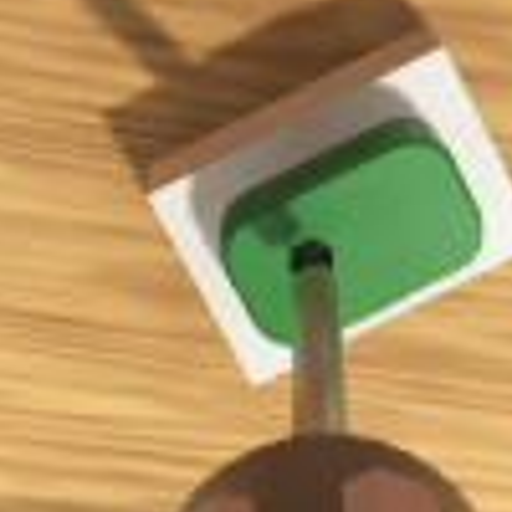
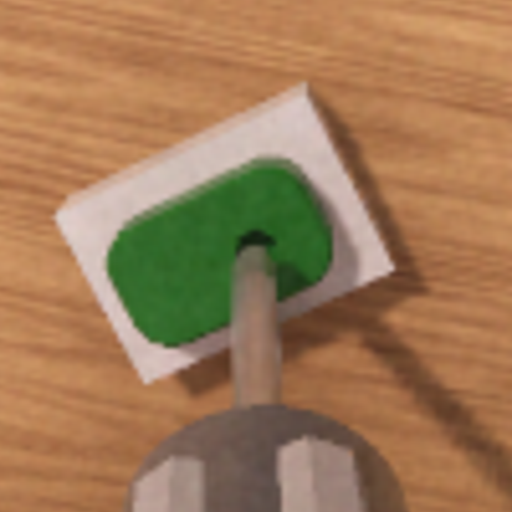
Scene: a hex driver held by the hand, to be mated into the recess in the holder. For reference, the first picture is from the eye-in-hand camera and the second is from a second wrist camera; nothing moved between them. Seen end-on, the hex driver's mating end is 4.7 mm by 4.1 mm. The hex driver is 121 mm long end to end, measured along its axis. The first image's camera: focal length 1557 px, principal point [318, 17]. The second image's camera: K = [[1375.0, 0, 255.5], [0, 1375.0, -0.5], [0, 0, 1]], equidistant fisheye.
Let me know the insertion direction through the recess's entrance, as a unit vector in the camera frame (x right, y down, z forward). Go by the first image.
[-0.08, -0.21, 0.97]
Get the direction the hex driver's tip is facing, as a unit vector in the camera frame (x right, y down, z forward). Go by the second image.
[-0.01, -0.15, 0.99]
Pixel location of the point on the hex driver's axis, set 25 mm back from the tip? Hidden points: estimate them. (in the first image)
[318, 375]
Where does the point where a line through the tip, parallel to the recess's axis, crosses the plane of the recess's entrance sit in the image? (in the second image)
[256, 248]
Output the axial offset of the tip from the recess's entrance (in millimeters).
6.3 mm
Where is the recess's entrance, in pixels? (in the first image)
[310, 260]
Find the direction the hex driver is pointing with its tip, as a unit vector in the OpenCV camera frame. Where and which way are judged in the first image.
[-0.01, -0.15, 0.99]
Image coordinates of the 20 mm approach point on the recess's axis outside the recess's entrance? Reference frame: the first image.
[326, 338]
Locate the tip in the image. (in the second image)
[253, 262]
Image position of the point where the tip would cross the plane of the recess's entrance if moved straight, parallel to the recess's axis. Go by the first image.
[310, 260]
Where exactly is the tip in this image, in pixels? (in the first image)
[314, 283]
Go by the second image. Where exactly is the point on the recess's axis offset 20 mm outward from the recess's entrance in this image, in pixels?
[246, 296]
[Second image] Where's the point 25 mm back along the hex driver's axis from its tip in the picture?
[257, 344]
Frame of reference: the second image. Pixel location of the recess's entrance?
[255, 248]
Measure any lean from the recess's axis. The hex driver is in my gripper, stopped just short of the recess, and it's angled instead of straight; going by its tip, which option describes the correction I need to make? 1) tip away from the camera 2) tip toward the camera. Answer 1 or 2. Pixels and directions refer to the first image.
2
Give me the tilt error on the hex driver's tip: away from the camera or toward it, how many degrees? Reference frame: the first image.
Away from the camera, 4°
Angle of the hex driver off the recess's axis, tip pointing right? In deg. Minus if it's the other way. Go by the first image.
3
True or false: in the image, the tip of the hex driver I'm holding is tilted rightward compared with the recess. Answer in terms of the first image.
True
